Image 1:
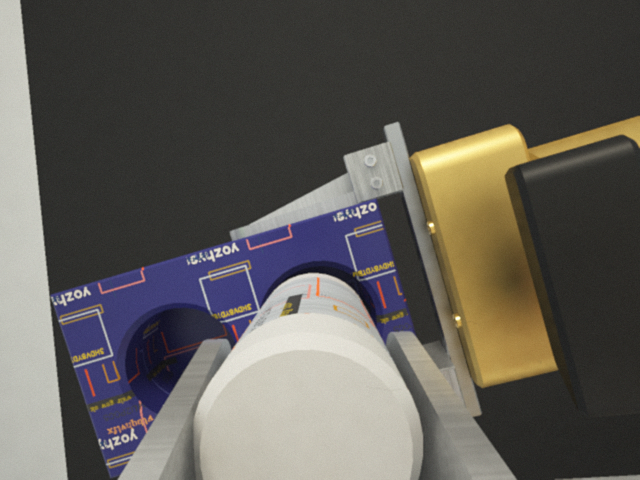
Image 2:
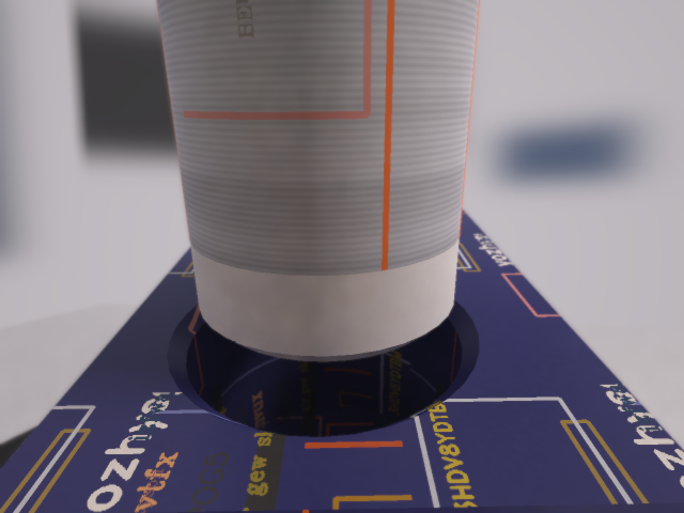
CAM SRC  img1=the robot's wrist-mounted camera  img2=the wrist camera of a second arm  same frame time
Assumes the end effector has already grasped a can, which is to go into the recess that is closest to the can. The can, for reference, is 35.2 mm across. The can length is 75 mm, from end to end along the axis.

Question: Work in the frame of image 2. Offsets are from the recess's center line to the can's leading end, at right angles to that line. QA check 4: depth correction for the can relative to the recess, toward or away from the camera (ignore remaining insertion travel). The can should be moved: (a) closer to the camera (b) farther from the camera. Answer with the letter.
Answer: a

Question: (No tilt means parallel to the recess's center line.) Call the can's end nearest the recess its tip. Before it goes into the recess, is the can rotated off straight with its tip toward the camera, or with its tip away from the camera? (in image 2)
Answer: It's rotated with its tip toward the camera.

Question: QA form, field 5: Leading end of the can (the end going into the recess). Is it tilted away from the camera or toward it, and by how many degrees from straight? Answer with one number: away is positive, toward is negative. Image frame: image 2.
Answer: -2°
